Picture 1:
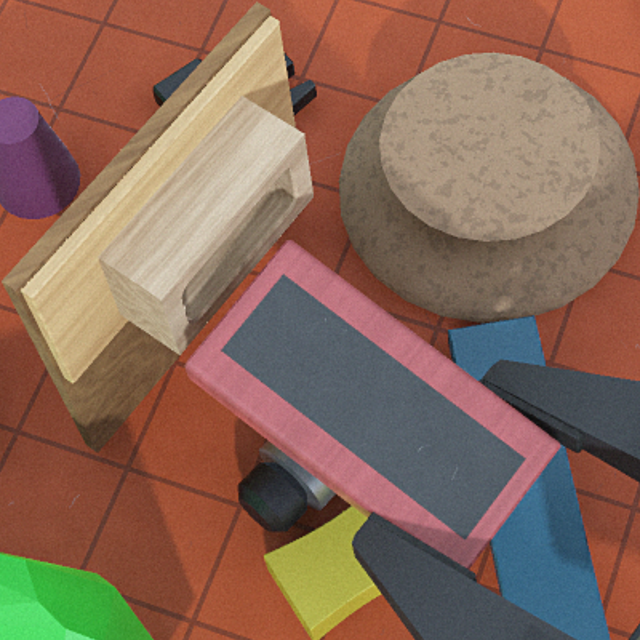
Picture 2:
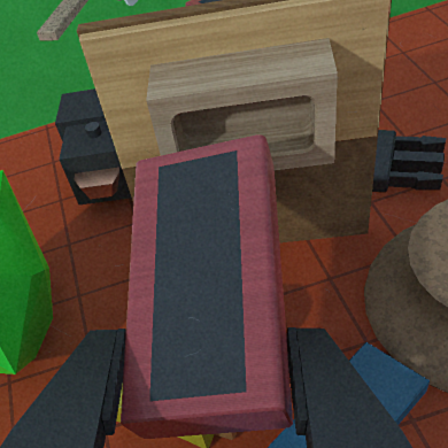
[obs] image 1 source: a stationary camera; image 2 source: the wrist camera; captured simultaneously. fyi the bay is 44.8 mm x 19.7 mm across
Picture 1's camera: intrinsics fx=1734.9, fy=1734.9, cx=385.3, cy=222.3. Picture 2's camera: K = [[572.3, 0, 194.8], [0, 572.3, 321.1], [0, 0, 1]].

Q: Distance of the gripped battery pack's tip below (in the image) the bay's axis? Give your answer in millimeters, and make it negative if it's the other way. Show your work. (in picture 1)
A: Tip at (238, 308), bay at (241, 245)
Gap along the axis ≈ 9.1 mm
Pushed straight in, it lands at (210, 289)
Its miss has a component of 54.0 px down in the image
Scale that way ≈ 3.88 px/mm
Offset = 54.0 / 3.88 = 13.9 mm
Answer: 13.9
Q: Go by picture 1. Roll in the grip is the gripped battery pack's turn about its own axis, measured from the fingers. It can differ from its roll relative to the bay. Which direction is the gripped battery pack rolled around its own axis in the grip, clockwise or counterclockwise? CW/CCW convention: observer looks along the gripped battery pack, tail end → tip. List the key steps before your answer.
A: Across its tip, its midline runs from (186, 370) to (288, 246)
Square in the fingers, that would run from (186, 364) to (287, 253)
So it's rolled about 14° counterclockwise
Answer: counterclockwise
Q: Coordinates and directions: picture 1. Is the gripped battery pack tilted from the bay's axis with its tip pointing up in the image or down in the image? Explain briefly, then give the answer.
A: Tip at (238, 308)
50 mm back along its center line: (393, 427)
If it were straight, that would be at (396, 412)
The difference has a component of 14.6 px down in the image
At about 4.02 px/mm, that's 14.6 / 4.02 = 3.6 mm
Its tail end leans asin(3.6 / 50) = 4° that way, so its tip points up in the image
Answer: up
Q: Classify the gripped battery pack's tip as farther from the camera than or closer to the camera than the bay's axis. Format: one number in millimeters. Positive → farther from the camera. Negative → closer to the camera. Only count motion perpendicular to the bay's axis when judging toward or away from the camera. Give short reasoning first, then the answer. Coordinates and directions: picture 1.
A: Picture 1: tip at (238, 308), bay at (241, 245)
Picture 2: tip at (205, 164), bay at (244, 133)
Let g be the gap along the axis, d the offset away from picture 1's camera, and s the offset downward in picture 1
s ≈ 13.9 mm
In picture 1 it looks 8.0 mm out along the axis: 0.93 g + 0.37 d - 0.01 s = 8.0
In picture 2 it looks 8.6 mm out along the axis: 0.58 g + 0.76 d + 0.3 s = 8.6
Solving: g = 9.2 mm, d = -1.2 mm
Answer: -1.2
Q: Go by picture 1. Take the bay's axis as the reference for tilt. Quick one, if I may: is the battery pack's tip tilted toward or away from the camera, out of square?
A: Toward
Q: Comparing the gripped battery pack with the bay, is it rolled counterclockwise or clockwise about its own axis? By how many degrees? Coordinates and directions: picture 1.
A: counterclockwise, 7 degrees
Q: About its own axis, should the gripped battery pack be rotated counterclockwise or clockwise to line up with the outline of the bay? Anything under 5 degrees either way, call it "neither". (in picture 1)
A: clockwise
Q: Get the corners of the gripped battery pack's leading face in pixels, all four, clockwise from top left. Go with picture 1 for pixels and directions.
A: (288, 238), (289, 255), (189, 376), (184, 364)
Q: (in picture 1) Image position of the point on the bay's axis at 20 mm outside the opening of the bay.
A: (303, 285)
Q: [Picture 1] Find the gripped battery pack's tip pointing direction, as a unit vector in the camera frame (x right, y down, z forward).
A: [-0.79, -0.59, 0.15]
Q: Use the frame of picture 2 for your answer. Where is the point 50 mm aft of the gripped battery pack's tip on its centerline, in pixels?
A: (206, 301)
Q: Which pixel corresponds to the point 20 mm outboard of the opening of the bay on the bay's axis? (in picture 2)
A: (247, 173)
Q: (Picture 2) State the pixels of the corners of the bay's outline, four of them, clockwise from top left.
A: (171, 116), (314, 96), (314, 149), (182, 166)
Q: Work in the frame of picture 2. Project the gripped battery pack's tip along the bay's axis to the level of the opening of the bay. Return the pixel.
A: (205, 147)
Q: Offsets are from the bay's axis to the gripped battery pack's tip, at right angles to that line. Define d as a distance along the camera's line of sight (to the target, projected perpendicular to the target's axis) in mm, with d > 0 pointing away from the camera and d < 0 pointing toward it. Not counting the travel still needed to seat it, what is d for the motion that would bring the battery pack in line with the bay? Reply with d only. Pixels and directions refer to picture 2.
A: -4.8
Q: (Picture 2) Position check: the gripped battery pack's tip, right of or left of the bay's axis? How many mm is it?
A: left, 13.1 mm
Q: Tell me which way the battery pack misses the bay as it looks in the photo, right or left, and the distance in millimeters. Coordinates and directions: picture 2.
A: Left, 13.1 millimeters
